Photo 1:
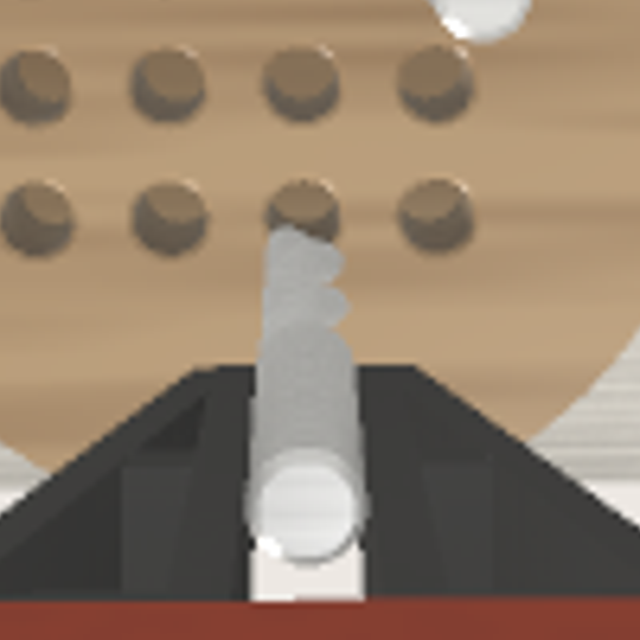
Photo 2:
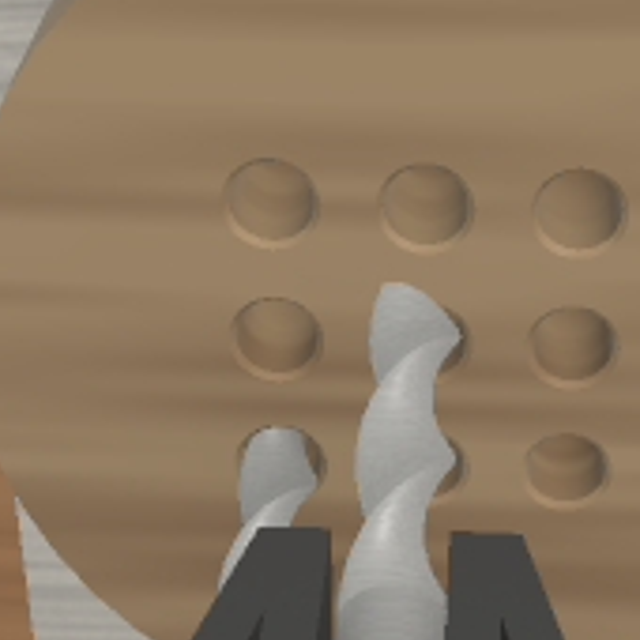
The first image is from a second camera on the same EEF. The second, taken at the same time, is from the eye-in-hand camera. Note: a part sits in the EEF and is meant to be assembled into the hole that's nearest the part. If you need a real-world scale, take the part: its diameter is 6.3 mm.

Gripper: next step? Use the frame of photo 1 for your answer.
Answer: It's lined up and straight, so push it straight in.
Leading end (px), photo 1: [304, 254]
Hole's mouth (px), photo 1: [303, 218]
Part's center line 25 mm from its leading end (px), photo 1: [305, 325]
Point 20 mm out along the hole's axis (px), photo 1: [304, 263]
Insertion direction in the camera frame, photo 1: [0.01, -0.10, 0.99]
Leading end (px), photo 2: [417, 311]
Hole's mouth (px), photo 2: [425, 209]
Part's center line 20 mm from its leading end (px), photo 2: [405, 465]
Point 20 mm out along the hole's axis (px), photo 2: [415, 339]
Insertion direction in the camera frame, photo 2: [-0.02, -0.58, 0.81]
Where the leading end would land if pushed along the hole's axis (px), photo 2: [425, 208]
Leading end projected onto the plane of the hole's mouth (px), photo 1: [303, 218]

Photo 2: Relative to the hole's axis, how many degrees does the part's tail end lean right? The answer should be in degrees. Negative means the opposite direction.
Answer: 0

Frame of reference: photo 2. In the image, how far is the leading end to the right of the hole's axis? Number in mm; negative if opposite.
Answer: 0
